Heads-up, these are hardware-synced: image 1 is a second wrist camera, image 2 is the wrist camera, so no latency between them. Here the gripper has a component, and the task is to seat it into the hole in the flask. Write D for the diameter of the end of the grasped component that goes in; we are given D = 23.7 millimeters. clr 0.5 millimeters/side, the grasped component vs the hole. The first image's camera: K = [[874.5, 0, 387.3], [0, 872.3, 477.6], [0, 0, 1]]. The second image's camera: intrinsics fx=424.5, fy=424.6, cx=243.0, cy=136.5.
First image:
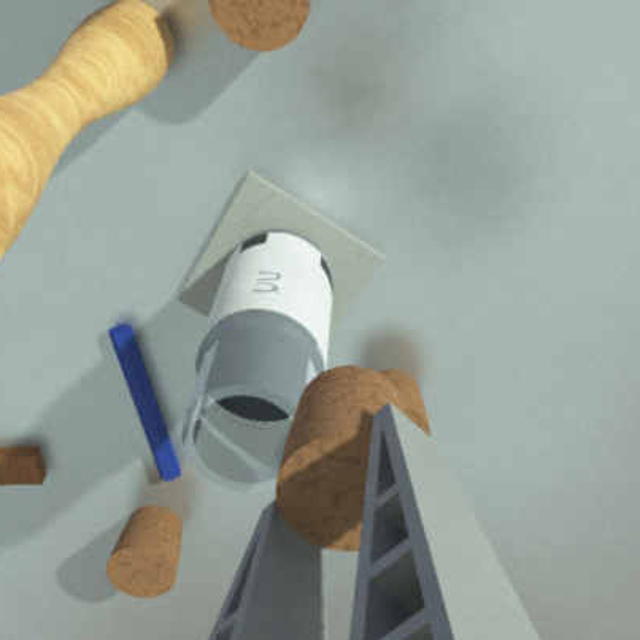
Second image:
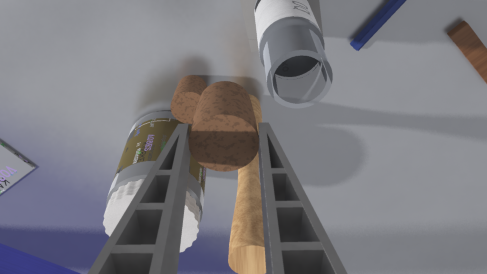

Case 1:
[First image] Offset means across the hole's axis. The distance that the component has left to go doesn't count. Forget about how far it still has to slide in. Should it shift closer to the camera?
No

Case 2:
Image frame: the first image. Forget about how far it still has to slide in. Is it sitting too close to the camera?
Yes

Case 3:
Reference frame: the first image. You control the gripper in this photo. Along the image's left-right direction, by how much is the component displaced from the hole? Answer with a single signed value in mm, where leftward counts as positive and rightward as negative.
-21.3 mm

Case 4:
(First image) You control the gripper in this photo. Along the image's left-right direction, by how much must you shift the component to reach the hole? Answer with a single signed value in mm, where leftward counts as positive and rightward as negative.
+21.3 mm
